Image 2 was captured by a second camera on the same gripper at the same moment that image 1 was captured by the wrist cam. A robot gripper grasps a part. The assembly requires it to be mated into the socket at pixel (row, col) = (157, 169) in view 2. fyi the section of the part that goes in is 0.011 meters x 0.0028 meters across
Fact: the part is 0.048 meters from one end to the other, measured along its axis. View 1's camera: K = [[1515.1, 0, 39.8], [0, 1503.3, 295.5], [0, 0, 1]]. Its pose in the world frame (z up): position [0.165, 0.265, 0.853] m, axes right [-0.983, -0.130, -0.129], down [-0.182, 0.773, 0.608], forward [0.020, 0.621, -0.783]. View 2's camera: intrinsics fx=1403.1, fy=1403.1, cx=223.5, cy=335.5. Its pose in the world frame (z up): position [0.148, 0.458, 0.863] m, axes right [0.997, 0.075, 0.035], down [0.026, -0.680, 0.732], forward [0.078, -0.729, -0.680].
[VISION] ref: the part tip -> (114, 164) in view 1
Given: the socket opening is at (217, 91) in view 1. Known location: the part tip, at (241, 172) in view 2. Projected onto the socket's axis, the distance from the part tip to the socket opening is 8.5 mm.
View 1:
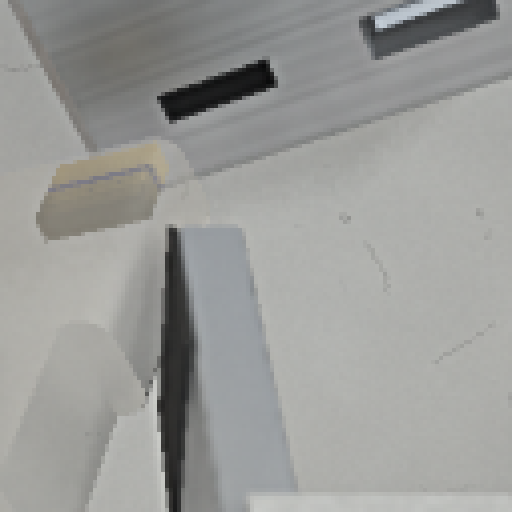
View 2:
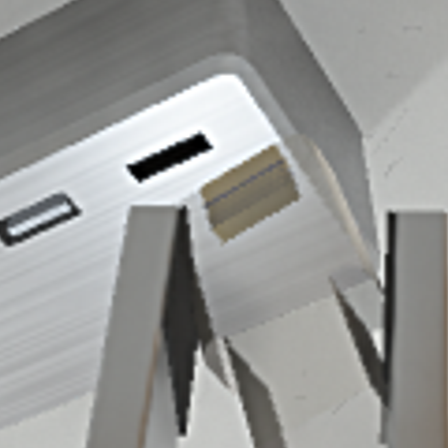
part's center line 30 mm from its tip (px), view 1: (24, 376)
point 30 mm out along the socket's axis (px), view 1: (204, 270)
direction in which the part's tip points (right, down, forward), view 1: [0.28, -0.65, 0.70]
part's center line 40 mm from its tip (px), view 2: (317, 393)
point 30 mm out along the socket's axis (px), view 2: (171, 324)
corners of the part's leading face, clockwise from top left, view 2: (201, 186), (272, 143), (282, 157), (211, 200)
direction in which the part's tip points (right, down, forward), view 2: [-0.19, -0.66, 0.73]
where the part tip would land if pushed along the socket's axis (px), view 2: (239, 128)
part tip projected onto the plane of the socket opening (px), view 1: (122, 119)

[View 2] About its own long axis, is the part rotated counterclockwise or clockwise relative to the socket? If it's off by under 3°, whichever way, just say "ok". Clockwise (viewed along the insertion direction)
ok

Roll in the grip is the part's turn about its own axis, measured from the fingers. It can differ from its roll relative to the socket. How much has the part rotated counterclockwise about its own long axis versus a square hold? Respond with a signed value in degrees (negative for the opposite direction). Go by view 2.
27

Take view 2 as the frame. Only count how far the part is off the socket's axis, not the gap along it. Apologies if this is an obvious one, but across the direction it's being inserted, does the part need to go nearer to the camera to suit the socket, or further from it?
further

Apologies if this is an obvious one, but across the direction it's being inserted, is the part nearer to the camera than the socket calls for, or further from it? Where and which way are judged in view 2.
nearer

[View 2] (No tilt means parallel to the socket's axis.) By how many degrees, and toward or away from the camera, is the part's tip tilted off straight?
5 degrees, away from the camera.

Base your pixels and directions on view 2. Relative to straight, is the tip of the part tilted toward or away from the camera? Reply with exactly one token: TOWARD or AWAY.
AWAY

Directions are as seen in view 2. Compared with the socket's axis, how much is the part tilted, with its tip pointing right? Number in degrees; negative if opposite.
-9

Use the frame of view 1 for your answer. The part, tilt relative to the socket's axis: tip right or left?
right
